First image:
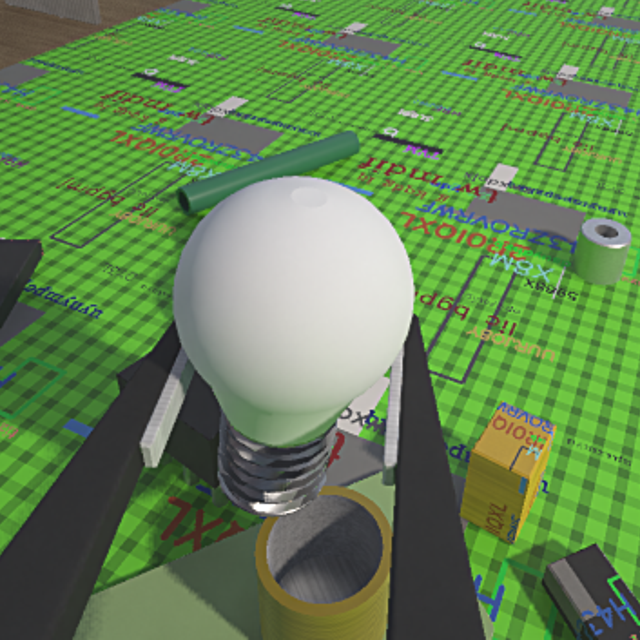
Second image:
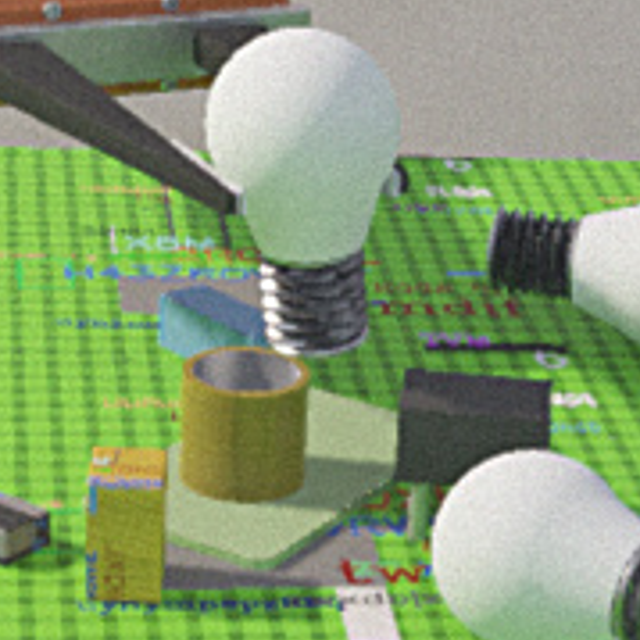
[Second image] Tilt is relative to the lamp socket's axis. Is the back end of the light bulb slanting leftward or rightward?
It slants leftward.
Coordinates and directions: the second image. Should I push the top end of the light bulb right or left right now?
Right
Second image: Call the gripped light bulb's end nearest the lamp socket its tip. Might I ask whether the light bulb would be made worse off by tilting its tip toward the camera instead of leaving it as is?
No
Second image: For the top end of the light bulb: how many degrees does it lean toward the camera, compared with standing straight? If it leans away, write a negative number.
+3°
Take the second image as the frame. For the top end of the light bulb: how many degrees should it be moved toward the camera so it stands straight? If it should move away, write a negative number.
-3°
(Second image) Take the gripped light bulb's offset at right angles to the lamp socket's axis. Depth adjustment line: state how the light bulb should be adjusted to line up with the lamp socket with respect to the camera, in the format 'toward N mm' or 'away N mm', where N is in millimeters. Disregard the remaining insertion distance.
away 3.3 mm
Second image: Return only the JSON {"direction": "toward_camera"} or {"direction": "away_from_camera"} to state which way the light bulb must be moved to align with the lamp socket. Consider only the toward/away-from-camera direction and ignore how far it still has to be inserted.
{"direction": "away_from_camera"}
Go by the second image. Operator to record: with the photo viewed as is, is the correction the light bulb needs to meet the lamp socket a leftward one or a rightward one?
Leftward
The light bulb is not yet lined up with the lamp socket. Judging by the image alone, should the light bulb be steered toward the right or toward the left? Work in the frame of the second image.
Toward the left
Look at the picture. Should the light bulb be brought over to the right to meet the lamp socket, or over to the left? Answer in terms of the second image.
left
